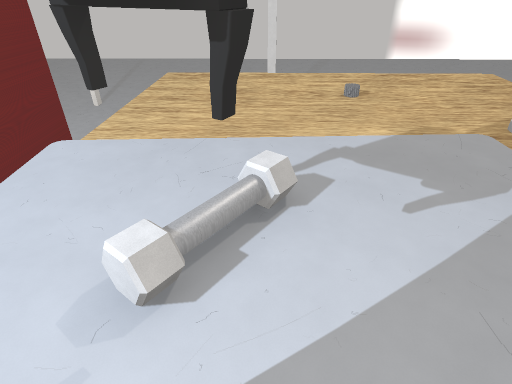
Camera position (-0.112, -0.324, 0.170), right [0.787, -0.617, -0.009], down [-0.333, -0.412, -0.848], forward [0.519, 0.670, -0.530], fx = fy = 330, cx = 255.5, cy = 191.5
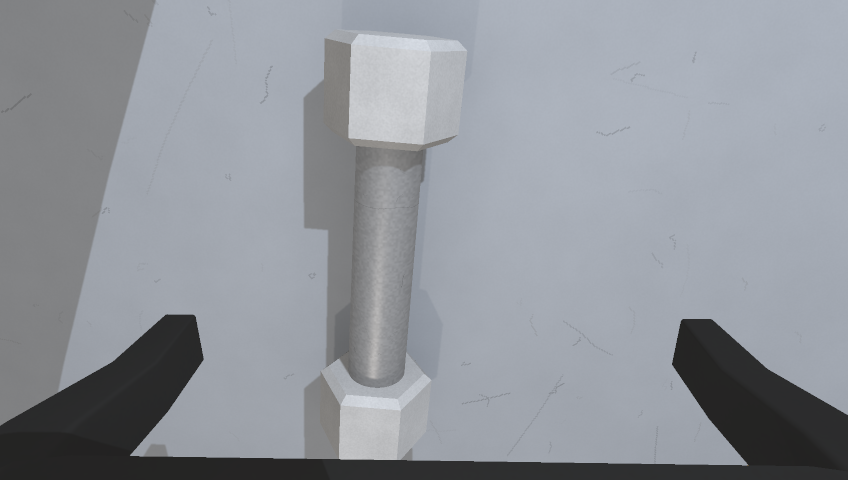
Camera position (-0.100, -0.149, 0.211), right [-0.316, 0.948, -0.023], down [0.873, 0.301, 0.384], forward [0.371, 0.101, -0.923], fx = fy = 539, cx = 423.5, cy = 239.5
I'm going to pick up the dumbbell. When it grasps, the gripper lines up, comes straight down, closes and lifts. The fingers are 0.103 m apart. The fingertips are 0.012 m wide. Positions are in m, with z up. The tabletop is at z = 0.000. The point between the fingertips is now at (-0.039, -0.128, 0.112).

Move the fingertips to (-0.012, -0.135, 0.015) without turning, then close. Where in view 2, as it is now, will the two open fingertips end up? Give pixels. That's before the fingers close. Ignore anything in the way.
(271, 253) and (528, 254)

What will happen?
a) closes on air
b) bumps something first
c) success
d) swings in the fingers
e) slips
c

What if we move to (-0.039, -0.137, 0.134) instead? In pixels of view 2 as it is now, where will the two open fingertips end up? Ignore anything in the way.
(102, 393) and (684, 400)

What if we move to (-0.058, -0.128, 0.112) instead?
(215, 262) and (723, 265)

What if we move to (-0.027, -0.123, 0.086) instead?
(249, 324) and (631, 327)

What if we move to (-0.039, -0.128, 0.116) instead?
(192, 347) and (683, 352)

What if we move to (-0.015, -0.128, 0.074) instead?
(238, 331) and (584, 335)

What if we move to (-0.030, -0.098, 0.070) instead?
(350, 313) and (695, 316)

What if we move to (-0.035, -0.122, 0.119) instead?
(214, 376) and (710, 382)

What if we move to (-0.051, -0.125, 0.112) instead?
(225, 294) and (720, 298)
